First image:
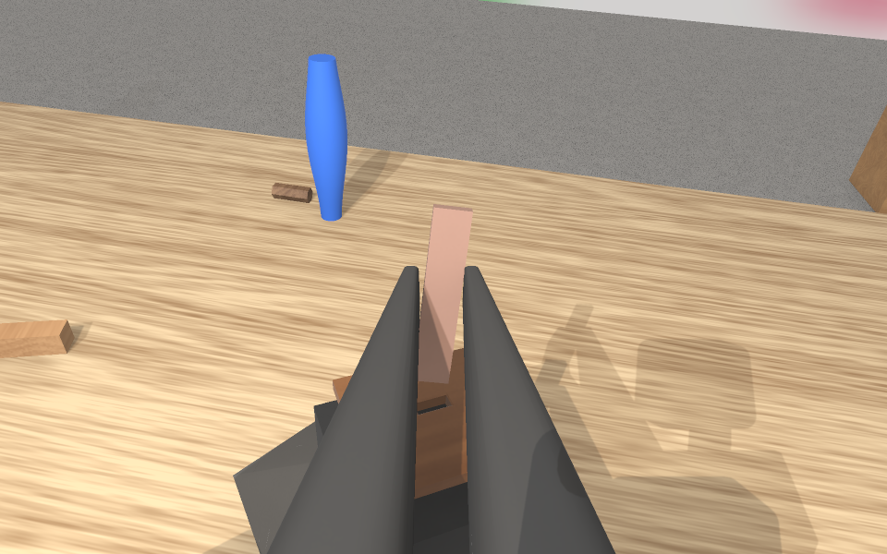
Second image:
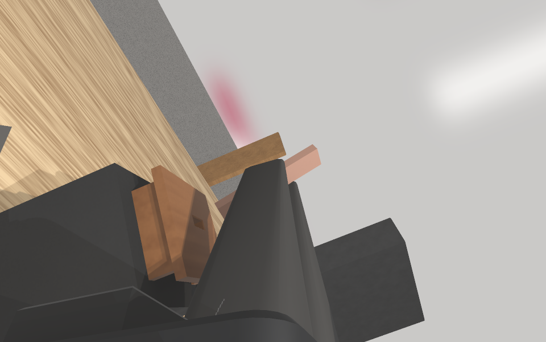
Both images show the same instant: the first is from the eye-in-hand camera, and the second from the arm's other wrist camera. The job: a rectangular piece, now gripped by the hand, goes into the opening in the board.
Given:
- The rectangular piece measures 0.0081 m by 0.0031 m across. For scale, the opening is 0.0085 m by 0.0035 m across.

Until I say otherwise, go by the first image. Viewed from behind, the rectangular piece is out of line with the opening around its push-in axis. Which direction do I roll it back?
Counterclockwise

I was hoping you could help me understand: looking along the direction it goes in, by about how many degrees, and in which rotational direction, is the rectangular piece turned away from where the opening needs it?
22° clockwise

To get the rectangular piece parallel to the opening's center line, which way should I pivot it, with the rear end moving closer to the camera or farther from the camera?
Closer

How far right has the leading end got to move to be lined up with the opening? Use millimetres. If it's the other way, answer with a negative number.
0.9

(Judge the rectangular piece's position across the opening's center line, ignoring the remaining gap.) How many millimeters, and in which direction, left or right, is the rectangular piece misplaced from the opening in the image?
0.9 mm, left

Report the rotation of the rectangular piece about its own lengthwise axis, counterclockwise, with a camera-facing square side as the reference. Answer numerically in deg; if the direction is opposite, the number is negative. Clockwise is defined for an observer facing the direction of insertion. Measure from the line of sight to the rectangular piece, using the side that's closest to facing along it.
5
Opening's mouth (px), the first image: (432, 403)
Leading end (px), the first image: (430, 378)
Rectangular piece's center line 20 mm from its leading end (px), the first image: (441, 297)
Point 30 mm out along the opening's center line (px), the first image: (439, 304)
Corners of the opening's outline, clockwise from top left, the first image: (413, 402), (446, 394), (452, 404), (418, 413)
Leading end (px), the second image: (220, 213)
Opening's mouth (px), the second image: (198, 222)
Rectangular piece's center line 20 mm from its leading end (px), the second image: (269, 183)
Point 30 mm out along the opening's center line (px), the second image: (278, 190)
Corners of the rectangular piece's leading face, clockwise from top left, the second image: (214, 203), (222, 216), (226, 222), (217, 209)
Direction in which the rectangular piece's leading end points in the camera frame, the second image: [-0.85, 0.51, -0.15]
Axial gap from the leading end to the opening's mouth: 8.7 mm
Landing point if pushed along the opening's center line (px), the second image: (197, 222)
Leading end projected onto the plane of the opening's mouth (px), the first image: (428, 404)
